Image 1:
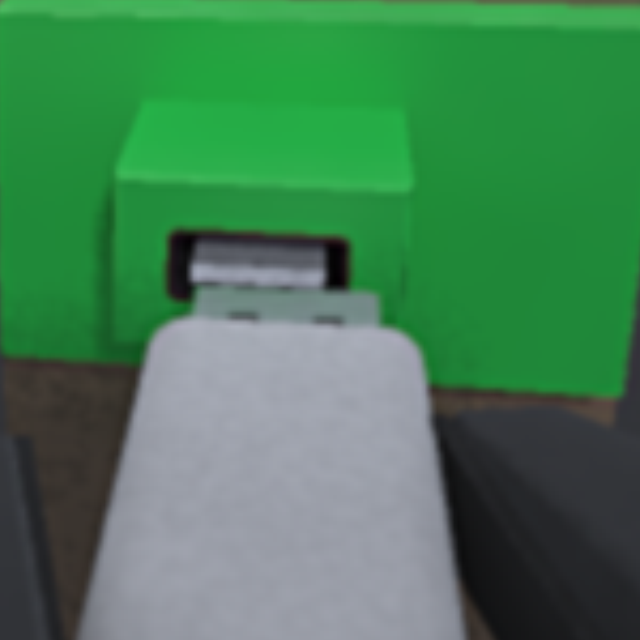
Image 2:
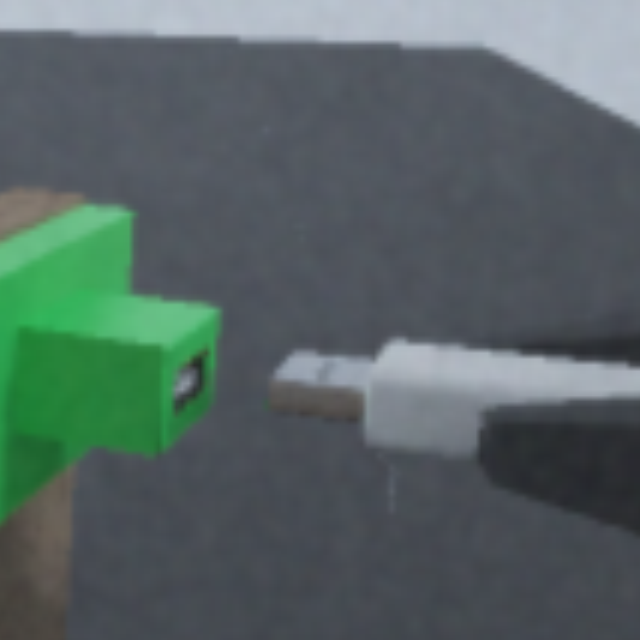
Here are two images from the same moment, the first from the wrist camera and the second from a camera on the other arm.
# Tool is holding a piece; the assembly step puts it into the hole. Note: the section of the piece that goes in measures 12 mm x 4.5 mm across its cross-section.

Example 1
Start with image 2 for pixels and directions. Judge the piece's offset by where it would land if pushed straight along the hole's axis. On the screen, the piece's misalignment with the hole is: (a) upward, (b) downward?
(a) upward

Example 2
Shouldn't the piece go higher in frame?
No

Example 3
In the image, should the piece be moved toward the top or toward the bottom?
Bottom

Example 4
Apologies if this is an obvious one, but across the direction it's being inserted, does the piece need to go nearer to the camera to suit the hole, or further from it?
nearer

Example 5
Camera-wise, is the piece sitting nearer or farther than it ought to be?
farther

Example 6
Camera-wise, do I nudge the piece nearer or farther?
nearer
